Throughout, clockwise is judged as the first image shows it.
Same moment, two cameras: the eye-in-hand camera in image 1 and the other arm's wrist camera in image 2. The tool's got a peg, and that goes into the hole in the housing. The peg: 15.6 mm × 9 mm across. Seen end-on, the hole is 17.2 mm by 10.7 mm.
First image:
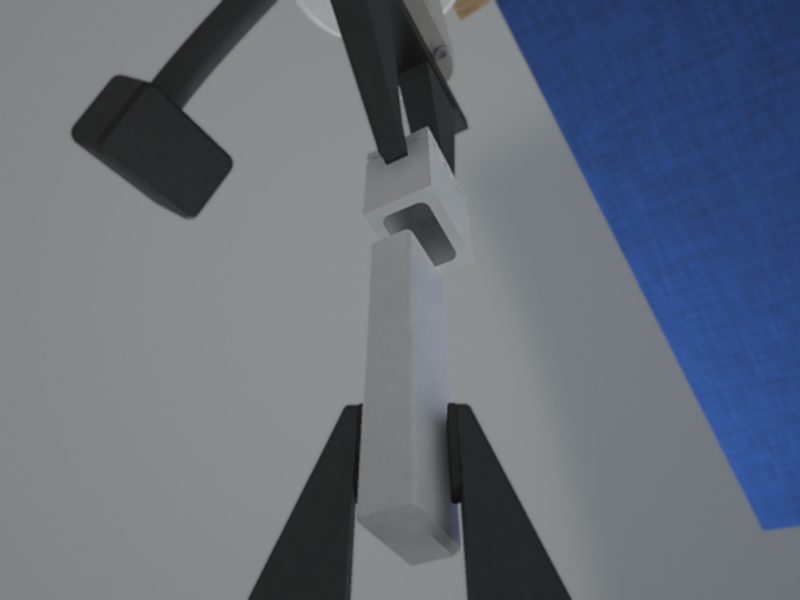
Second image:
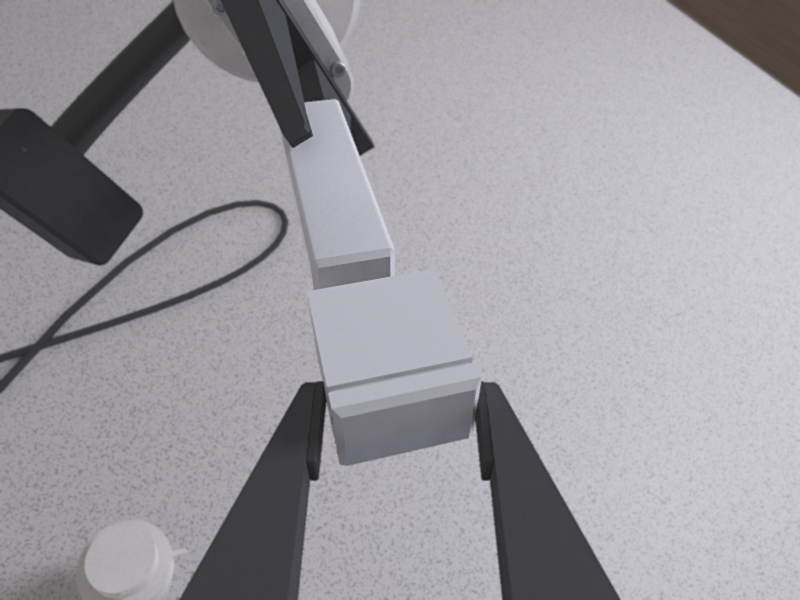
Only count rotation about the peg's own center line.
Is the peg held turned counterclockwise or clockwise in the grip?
counterclockwise
